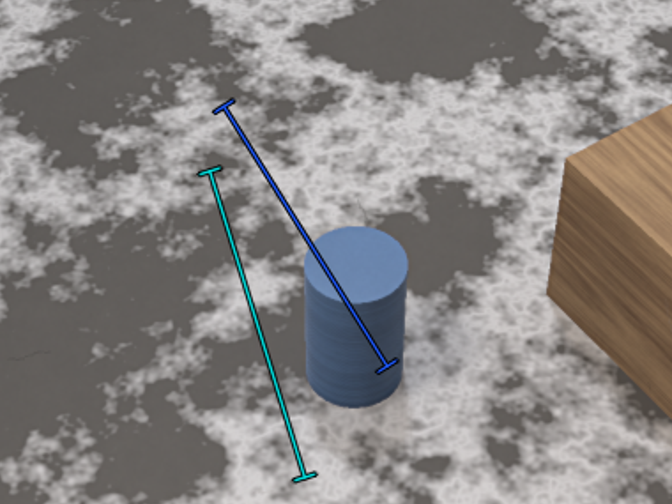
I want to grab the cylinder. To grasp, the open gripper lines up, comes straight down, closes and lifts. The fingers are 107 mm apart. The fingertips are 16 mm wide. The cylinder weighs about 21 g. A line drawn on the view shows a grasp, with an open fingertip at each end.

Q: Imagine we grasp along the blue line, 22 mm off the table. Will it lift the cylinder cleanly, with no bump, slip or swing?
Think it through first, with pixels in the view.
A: Open fingertips: (223, 106) and (387, 366)
Way in: clear.
The fingers overlap it by 21 mm from their tips.
Width at the pads: 25 mm
Once gripped, the pads press on it head-on.
Weight: about 21 g
Center of mass: (355, 318), 0 mm horizontally from the middle of where it's gripped
The pads can hold that.
Answer: Yes
